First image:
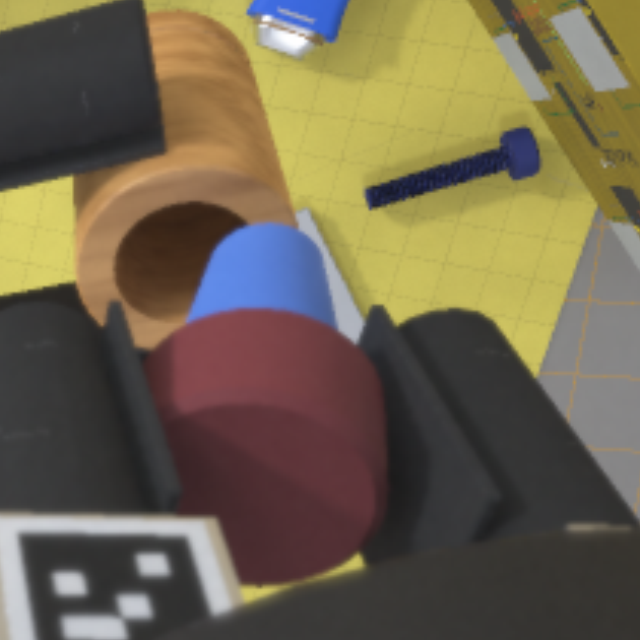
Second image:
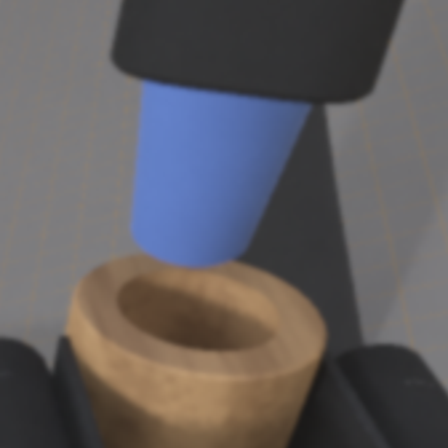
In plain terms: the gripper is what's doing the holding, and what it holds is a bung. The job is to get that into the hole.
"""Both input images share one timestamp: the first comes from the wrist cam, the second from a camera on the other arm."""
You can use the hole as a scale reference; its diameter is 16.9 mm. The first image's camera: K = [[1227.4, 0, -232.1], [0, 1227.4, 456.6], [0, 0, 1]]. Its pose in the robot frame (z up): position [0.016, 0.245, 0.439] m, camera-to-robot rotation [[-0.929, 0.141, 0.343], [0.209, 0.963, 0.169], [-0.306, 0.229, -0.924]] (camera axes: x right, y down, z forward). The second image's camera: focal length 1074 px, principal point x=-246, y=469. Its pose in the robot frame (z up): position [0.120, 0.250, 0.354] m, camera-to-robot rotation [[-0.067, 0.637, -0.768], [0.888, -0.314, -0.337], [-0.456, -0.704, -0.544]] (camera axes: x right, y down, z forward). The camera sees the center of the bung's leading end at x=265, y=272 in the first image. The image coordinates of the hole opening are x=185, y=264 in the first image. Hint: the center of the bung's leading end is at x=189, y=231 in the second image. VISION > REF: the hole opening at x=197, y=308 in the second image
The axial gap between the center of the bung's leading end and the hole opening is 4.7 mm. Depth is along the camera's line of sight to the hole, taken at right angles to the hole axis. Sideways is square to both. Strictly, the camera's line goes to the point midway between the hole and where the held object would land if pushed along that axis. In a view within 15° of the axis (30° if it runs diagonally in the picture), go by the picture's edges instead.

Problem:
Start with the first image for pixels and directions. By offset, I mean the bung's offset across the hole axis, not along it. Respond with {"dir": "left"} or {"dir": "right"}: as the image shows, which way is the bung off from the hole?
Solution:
{"dir": "right"}

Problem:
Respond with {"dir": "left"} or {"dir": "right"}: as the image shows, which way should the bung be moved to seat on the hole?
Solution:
{"dir": "left"}

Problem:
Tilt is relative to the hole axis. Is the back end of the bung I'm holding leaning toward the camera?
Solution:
Yes.

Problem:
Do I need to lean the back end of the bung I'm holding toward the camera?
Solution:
No.

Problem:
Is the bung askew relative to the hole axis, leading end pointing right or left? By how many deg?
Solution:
right, 9 degrees

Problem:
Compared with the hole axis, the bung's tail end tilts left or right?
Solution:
left
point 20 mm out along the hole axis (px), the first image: x=199, y=360
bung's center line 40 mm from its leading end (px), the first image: x=245, y=487
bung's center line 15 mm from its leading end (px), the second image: x=221, y=107
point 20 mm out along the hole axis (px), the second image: x=249, y=127
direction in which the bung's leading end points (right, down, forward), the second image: [0.08, 0.67, 0.74]
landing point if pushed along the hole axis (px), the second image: x=179, y=269
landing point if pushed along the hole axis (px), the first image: x=260, y=251

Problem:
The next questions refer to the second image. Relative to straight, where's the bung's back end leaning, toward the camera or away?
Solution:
It's leaning toward the camera.

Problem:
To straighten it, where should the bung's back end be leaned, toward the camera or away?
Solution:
It should be leaned away from the camera.
